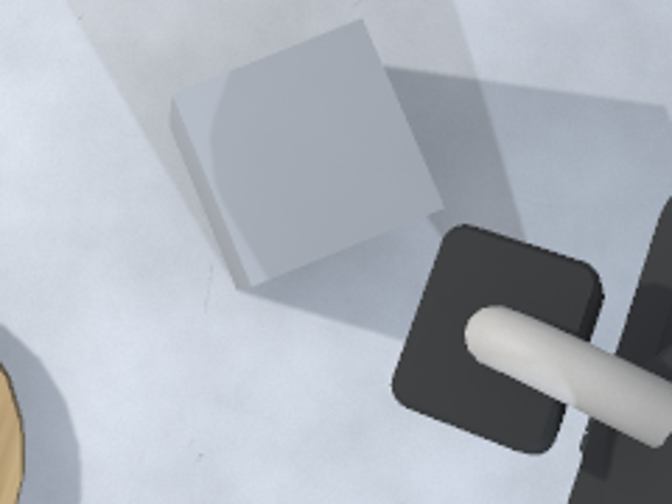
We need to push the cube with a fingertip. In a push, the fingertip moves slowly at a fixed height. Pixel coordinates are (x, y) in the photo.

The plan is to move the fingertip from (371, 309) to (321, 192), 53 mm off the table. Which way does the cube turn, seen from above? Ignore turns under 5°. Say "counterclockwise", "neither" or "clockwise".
neither

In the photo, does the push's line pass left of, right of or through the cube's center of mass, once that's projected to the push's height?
Through it

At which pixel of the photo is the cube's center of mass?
(295, 162)
